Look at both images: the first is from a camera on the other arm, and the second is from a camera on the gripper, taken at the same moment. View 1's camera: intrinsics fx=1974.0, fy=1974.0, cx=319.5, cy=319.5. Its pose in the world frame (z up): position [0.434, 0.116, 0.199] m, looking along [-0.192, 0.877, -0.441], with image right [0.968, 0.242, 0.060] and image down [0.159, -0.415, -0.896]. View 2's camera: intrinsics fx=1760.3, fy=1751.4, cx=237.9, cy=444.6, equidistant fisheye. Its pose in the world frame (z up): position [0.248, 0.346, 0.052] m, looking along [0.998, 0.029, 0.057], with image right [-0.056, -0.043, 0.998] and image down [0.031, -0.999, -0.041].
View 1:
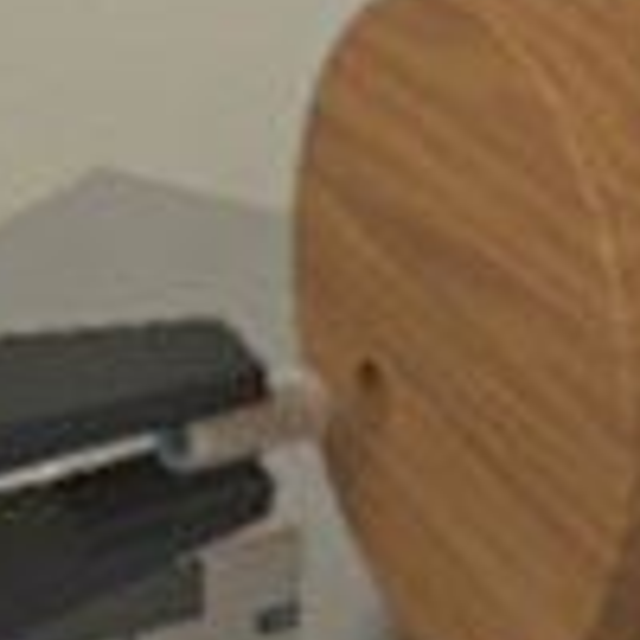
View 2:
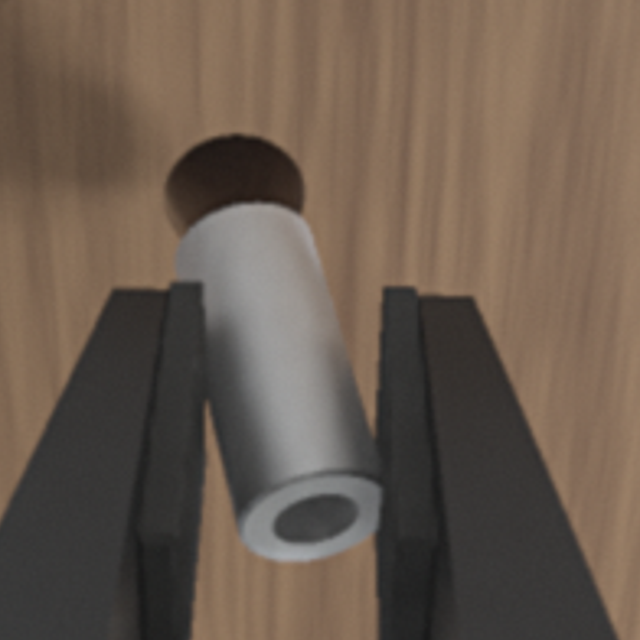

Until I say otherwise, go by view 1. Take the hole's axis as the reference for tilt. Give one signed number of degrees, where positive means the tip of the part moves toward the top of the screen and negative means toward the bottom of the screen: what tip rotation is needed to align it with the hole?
-2
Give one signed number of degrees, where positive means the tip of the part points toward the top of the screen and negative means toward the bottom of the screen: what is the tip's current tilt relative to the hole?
2
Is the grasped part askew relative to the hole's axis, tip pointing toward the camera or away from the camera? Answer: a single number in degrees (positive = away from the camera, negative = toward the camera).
19
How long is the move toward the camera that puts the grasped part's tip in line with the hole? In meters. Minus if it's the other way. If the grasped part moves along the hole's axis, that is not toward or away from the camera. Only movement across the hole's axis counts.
0.0007
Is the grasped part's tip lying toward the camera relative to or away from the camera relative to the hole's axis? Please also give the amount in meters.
away, 0.0007 m
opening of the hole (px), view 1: (372, 397)
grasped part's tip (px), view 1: (305, 405)
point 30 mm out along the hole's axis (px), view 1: (182, 428)
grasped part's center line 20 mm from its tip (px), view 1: (200, 428)
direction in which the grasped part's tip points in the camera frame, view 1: [0.73, -0.13, 0.67]
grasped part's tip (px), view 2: (243, 253)
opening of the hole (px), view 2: (234, 197)
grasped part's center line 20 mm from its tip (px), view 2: (301, 466)
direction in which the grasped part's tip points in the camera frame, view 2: [-0.20, -0.79, 0.58]
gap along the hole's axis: 0.0104 m
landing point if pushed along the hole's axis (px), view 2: (234, 187)
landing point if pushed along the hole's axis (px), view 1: (369, 394)
